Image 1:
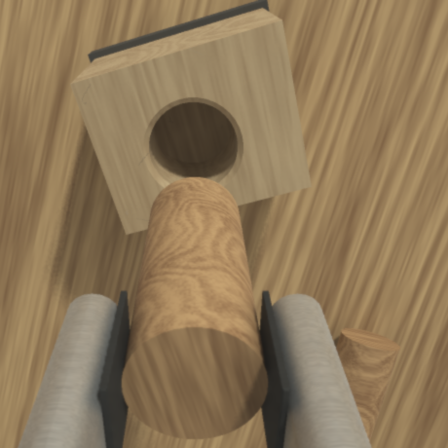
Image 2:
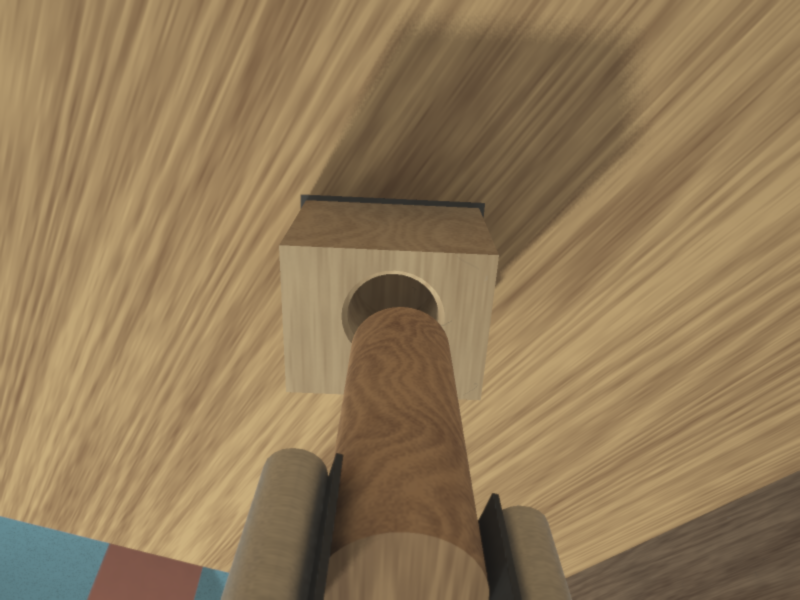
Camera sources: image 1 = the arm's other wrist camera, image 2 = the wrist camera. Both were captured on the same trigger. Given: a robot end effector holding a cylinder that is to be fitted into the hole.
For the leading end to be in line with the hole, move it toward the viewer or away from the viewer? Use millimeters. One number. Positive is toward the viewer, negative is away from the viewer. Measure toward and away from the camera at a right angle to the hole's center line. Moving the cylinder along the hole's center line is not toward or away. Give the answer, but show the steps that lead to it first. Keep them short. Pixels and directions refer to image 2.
Image 2: leading end at [400, 351], hole at [392, 318]
Image 1: leading end at [194, 220], hole at [193, 149]
Let g be the gap along the axis, d the offset away from image 2's camera, and s the offset to the right in image 2
s ≈ 2.7 mm
In image 2 it looks 9.4 mm out along the axis: 0.45 g + 0.89 d - 0.01 s = 9.4
In image 1 it looks 21.7 mm out along the axis: 0.28 g - 0.92 d + 0.26 s = 21.7
Solving: g = 41.3 mm, d = -10.3 mm
=> -10.3
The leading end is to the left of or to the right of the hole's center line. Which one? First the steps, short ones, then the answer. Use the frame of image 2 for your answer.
Leading end at [400, 351], hole at [392, 318]
Gap along the axis ≈ 41.1 mm
Pushed straight in, it lands at [401, 292]
Its miss has a component of 7.5 px to the right
Scale that way ≈ 2.8 px/mm
Offset = 7.5 / 2.8 = 2.7 mm
=> right
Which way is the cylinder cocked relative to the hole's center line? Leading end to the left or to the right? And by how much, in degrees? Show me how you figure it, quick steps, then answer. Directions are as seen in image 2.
Leading end at [400, 351]
50 mm back along its center line: [400, 471]
If it were straight, that would be at [398, 473]
The difference has a component of 2.0 px to the right
At about 4.81 px/mm, that's 2.0 / 4.81 = 0.4 mm
Its back end leans asin(0.4 / 50) = 0° that way
=> 0 deg
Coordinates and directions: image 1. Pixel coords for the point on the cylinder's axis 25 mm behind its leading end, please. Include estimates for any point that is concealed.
[194, 257]
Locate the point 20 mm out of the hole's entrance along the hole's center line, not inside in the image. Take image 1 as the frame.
[193, 166]
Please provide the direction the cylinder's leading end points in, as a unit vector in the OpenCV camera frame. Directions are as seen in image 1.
[0.00, -0.52, 0.85]
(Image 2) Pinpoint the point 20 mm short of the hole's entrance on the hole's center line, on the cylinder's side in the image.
[391, 345]
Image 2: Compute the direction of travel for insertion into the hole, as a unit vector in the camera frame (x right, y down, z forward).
[0.01, -0.42, 0.91]
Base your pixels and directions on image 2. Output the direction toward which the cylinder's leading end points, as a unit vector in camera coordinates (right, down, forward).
[0.00, -0.42, 0.91]
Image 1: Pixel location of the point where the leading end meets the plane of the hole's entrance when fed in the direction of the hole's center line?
[194, 177]
